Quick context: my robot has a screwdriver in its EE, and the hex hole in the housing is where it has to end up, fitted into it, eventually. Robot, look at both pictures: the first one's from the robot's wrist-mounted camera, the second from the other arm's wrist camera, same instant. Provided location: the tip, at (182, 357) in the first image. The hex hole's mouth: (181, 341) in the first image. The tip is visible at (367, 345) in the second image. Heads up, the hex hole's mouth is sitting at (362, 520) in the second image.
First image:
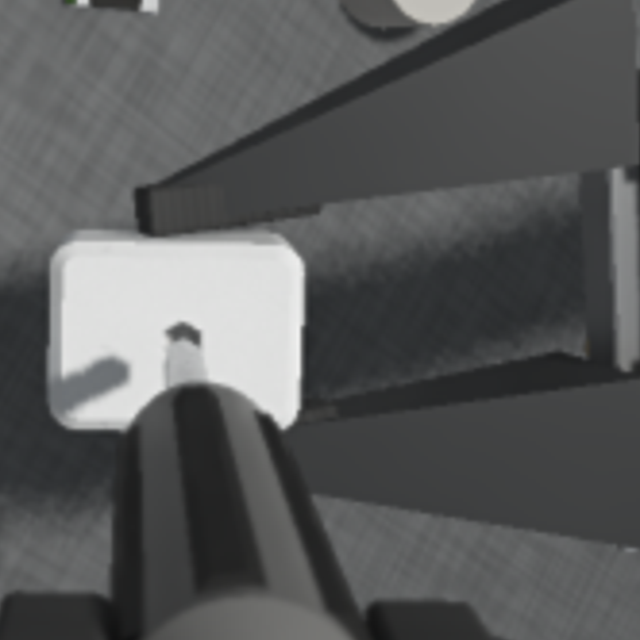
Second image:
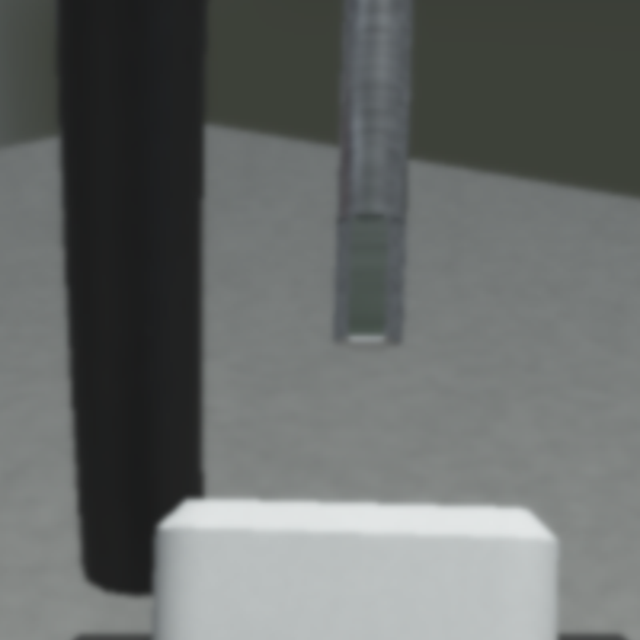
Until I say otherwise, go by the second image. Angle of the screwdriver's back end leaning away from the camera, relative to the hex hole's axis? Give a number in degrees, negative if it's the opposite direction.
-1
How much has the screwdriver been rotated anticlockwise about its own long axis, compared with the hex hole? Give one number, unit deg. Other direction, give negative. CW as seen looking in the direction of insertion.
0
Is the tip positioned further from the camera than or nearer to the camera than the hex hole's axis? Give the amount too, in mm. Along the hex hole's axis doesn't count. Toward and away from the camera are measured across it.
further, 0.1 mm
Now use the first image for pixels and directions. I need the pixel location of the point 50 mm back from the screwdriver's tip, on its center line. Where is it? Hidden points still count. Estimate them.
(196, 434)
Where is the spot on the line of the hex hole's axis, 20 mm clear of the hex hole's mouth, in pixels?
(184, 365)
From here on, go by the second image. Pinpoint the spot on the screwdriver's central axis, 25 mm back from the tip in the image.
(377, 45)
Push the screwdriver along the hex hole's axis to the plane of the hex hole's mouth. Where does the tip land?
(362, 520)
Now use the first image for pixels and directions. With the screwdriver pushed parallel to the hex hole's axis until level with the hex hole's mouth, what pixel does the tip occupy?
(180, 341)
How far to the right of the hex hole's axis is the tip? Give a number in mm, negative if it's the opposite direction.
-0.1
